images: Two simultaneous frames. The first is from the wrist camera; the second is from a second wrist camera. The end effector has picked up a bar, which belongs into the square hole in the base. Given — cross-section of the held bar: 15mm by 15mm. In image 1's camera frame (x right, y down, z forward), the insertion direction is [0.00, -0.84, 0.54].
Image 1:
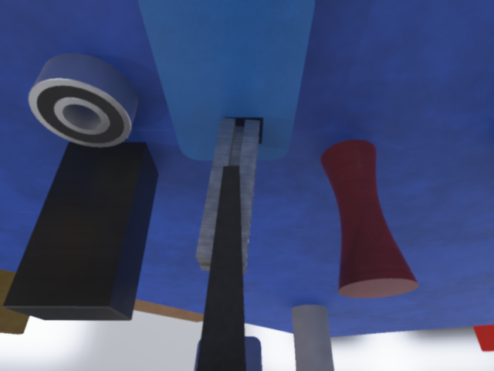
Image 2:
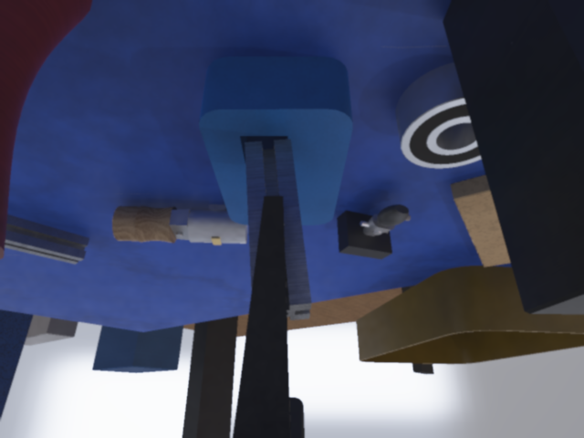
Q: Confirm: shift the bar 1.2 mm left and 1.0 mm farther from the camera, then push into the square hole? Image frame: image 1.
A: No. That move goes the wrong way. Swing the bar's rear end 6 degrees right and 3 degrees closer to the camera, pivoting on its tip. Move the bar 1.2 mm right and 1.0 mm farther from the camera. Then push it straight in.
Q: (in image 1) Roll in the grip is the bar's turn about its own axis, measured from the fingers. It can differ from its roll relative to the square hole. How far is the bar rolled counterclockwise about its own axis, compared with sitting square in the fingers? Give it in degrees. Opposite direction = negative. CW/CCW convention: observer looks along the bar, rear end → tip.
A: 0
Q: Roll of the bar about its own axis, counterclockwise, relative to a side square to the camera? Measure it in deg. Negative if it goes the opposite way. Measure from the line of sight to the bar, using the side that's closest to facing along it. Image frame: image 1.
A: 6
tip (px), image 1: [240, 131]
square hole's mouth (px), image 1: [243, 131]
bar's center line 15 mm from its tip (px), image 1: [236, 162]
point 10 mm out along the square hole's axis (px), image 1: [243, 150]
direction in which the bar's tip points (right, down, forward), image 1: [0.10, -0.87, 0.49]
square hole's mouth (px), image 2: [265, 150]
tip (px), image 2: [269, 155]
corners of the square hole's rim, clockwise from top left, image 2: [239, 135], [288, 135], [288, 163], [245, 163]
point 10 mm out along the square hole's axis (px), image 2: [264, 175]
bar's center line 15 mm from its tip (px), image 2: [272, 191]
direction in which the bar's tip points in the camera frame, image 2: [-0.10, -0.87, 0.49]
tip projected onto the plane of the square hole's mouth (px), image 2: [269, 152]
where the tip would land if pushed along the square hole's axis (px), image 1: [240, 129]
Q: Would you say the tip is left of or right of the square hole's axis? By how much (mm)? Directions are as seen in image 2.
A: right, 1.3 mm
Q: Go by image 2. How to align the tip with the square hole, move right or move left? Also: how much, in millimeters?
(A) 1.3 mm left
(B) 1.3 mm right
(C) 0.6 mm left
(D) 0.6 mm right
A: A
